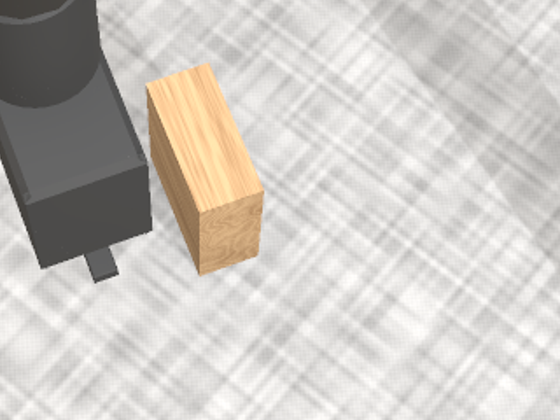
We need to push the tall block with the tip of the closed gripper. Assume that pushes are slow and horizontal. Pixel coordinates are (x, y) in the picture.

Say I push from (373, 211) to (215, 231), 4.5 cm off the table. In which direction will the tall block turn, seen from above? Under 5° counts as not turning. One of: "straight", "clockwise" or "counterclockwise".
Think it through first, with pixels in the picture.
In the picture, it goes mostly left.
The center of mass is at (204, 172). Projected to the push's height, it's at (204, 162).
The push's line passes below the center of mass.
Pushing left, below the center of mass, turns it clockwise.
Answer: clockwise
